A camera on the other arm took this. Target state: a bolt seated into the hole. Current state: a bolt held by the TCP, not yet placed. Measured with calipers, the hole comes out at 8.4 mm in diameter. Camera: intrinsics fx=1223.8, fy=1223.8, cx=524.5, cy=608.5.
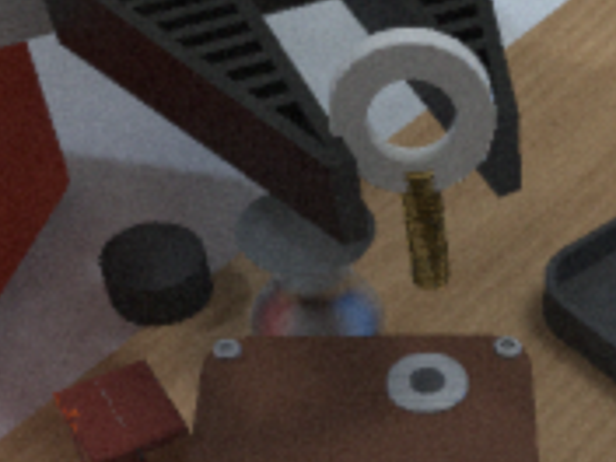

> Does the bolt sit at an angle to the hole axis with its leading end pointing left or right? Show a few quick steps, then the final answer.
Leading end at (431,279)
50 mm back along its center line: (403,42)
If it were straight, that would be at (423,47)
The difference has a component of 19.7 px left
At about 5.89 px/mm, that's 19.7 / 5.89 = 3.3 mm
Its top leans asin(3.3 / 50) = 4° that way, so its leading end points right
Answer: right
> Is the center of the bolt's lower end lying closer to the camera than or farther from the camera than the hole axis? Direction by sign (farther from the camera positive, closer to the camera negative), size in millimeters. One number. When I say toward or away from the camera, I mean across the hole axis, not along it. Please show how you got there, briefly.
Leading end at (431,279), hole at (427,380)
Gap along the axis ≈ 29.2 mm
Pushed straight in, it lands at (435,382)
Its miss has a component of 2.0 px closer to the camera
Scale that way ≈ 3.23 px/mm
Offset = 2.0 / 3.23 = 0.6 mm
Answer: -0.6
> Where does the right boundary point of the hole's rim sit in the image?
(445,379)
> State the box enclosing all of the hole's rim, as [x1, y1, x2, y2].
[408, 367, 445, 393]
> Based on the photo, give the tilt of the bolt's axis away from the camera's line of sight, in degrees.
52
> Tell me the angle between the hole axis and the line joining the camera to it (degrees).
45
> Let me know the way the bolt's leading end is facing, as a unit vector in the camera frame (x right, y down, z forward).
[0.03, 0.59, 0.81]
